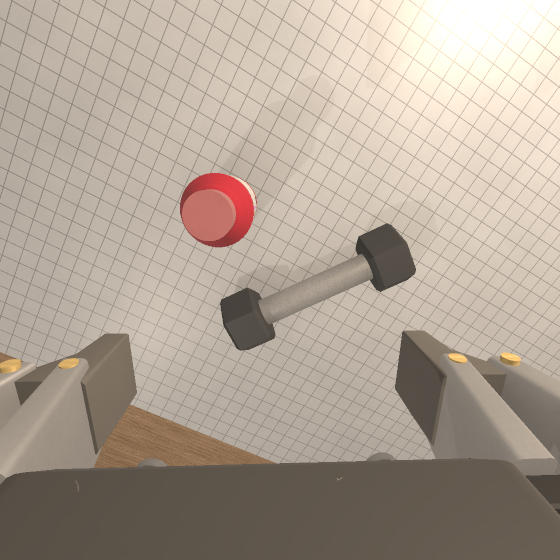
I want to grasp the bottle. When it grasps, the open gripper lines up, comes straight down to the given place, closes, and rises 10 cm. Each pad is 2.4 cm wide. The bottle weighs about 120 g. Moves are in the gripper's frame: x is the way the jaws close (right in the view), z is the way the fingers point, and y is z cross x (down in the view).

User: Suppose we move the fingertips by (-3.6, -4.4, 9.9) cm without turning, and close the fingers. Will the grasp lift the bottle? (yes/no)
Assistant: yes
